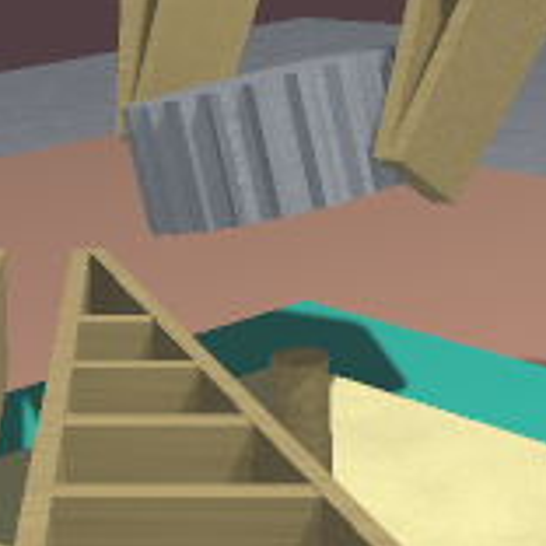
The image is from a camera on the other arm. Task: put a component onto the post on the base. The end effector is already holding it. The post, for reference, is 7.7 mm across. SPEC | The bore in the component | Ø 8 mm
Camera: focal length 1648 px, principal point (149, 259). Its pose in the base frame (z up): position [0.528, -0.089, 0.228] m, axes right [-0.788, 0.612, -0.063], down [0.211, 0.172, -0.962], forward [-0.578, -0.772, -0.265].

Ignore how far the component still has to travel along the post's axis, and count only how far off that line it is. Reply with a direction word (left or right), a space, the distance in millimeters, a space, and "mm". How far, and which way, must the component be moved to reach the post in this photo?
right 1 mm
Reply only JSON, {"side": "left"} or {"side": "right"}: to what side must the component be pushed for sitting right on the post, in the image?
{"side": "right"}
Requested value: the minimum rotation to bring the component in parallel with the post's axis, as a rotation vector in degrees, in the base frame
[-12, -3, 0]
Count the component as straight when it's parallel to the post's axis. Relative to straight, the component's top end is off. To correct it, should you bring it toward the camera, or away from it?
toward
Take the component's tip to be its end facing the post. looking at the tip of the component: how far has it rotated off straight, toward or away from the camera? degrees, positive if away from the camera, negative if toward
-7°
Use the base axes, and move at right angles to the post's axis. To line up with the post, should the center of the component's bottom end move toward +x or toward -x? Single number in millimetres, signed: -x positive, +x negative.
1
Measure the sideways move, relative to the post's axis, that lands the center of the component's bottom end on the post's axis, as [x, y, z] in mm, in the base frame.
[-1.4, -0.3, 0.0]
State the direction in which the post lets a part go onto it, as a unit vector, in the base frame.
[0.00, 0.00, -1.00]
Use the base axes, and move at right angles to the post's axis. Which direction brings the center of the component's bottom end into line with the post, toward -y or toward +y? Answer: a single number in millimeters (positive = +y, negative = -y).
0
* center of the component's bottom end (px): (286, 199)
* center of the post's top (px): (299, 356)
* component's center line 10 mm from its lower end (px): (268, 122)
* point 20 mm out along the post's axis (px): (293, 208)
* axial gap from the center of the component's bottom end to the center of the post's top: 21 mm
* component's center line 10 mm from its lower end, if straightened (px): (282, 122)
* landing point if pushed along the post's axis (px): (292, 360)
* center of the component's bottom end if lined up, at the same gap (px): (292, 197)
